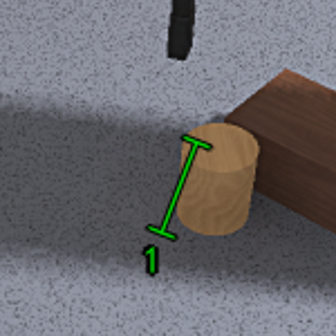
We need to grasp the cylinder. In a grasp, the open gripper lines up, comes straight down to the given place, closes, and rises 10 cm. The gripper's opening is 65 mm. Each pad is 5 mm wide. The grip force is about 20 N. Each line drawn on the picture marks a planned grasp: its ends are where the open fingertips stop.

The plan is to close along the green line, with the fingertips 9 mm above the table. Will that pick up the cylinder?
No
